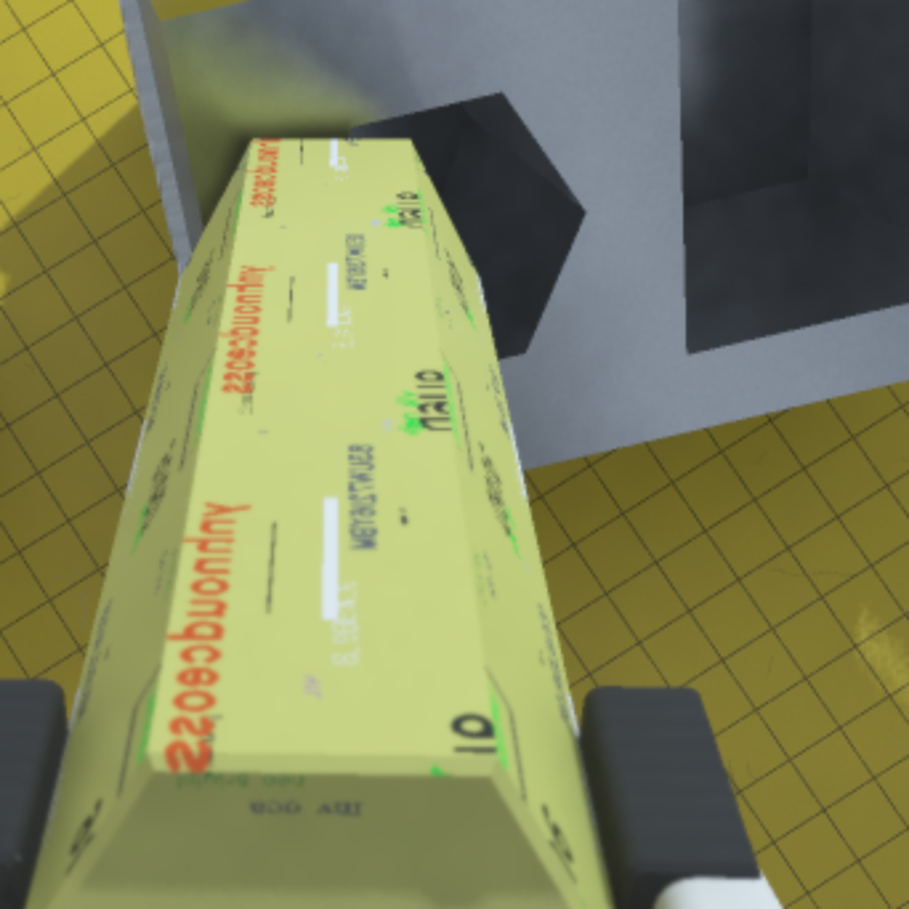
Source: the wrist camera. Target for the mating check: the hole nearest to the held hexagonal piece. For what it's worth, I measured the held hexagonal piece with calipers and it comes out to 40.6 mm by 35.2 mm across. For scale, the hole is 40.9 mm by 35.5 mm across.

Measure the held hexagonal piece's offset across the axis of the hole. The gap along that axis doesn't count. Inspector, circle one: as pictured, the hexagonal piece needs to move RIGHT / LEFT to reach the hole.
Right
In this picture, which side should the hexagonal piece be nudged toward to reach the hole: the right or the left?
It should be nudged toward the right.
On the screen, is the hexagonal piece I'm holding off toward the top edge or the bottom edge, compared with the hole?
bottom
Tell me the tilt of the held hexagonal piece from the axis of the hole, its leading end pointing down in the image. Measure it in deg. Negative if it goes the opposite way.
-2.6
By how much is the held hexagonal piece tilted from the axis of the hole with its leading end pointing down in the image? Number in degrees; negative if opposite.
-2.6
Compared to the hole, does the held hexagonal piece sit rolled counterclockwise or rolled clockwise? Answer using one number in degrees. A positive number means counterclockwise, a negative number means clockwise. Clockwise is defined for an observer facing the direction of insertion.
-10.2
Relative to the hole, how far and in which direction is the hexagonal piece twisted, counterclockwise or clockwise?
It's twisted 10.2° clockwise.
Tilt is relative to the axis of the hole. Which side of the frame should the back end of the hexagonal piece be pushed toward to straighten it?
Right
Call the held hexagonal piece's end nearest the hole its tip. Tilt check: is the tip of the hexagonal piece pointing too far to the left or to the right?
right
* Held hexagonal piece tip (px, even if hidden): (329,276)
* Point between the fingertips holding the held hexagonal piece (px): (321,754)
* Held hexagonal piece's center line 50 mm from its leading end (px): (326,426)
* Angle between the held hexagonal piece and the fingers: 0.0°
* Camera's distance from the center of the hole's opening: 22.9 cm
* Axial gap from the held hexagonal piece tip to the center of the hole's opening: 5.0 mm
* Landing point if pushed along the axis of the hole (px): (323,266)
